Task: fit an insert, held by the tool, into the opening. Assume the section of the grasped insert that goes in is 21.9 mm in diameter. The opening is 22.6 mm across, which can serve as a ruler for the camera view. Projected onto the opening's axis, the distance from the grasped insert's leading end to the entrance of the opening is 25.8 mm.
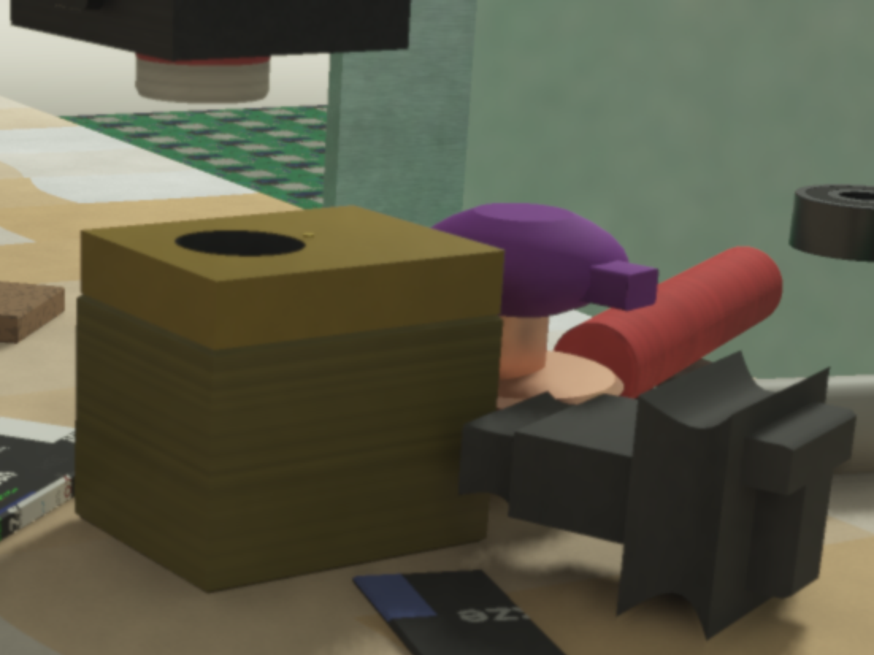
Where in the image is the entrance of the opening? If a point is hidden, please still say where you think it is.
(240, 242)
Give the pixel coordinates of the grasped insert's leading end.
(202, 95)
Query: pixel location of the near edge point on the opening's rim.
(240, 256)
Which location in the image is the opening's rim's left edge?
(174, 240)
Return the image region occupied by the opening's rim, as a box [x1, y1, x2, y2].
[174, 229, 306, 256]
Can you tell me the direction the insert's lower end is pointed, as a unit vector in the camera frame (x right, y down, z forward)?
[-0.02, 0.94, 0.34]
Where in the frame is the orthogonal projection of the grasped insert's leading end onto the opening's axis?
(245, 89)
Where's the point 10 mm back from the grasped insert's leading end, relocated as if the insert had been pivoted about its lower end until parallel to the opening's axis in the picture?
(203, 32)
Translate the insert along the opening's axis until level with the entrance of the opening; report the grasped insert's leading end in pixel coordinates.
(197, 251)
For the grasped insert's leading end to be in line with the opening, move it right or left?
Right
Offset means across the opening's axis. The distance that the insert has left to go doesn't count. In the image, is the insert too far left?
Yes
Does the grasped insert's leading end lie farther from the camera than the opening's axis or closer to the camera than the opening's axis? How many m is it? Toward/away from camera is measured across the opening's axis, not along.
0.0082 m closer
